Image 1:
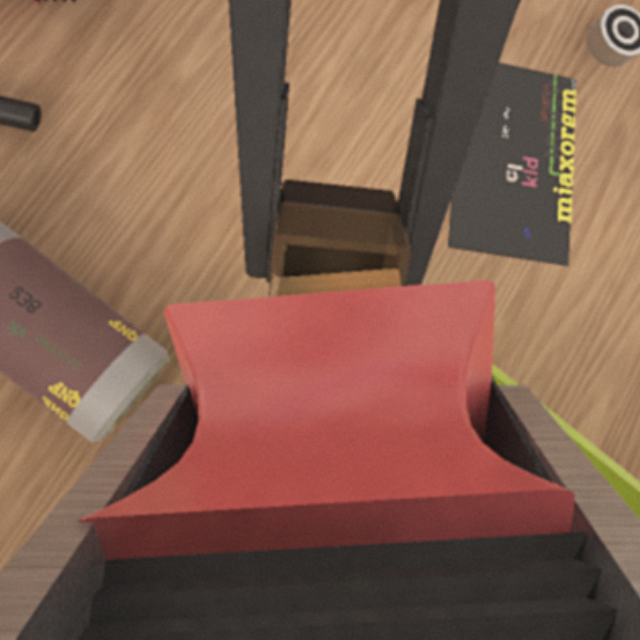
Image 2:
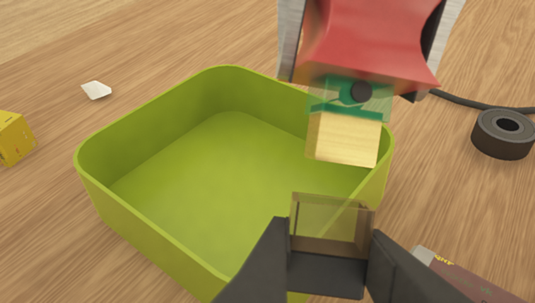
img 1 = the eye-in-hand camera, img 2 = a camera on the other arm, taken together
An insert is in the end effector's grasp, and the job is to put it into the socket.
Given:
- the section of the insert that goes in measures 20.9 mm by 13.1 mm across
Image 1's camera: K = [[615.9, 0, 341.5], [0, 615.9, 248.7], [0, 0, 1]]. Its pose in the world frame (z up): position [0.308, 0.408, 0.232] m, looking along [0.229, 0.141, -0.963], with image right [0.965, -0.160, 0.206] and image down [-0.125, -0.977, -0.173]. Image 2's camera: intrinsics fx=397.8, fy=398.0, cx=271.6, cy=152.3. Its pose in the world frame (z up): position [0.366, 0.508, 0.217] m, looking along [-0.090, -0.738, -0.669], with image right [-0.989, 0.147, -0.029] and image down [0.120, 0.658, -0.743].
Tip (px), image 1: [342, 301]
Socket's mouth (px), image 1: [337, 283]
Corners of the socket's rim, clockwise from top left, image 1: [285, 245], [398, 257], [386, 318], [279, 309]
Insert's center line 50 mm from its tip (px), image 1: [342, 564]
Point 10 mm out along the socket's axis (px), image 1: [339, 310]
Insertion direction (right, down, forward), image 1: [-0.03, -0.46, 0.89]
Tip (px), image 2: [338, 162]
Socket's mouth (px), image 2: [331, 200]
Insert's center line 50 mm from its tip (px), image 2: [359, 16]
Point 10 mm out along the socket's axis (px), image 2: [334, 172]
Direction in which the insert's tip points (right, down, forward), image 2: [-0.14, 0.99, 0.01]
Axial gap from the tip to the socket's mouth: 14.0 mm
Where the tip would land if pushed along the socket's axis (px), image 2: [332, 203]
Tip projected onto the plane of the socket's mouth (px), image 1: [340, 264]
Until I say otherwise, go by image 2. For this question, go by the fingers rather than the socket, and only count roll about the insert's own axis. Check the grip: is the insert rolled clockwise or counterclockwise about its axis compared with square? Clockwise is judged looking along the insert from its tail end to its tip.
Counterclockwise
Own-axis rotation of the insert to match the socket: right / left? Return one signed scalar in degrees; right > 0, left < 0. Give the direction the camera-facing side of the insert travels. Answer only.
-13
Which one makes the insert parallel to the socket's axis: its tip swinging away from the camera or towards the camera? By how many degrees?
Away, 4°
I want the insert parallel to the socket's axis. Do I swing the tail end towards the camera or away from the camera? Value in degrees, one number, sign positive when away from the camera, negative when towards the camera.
-4
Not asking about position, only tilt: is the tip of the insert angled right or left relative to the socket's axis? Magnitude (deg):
Left, 1°
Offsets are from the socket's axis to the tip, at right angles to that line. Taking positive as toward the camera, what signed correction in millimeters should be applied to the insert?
-4.4 mm
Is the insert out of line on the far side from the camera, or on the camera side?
On the camera side, 4.4 mm.
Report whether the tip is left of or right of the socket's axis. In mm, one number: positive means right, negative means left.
0.7
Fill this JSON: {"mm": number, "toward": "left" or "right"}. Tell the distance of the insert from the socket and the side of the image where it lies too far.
{"mm": 0.7, "toward": "right"}
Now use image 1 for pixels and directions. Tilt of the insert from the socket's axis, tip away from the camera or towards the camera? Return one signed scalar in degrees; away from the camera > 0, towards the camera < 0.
-3
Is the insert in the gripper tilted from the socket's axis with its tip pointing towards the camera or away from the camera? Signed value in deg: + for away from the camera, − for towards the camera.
-3
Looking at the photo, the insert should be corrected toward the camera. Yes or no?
No
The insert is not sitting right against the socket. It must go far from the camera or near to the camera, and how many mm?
Far from the camera, by 4.4 mm.
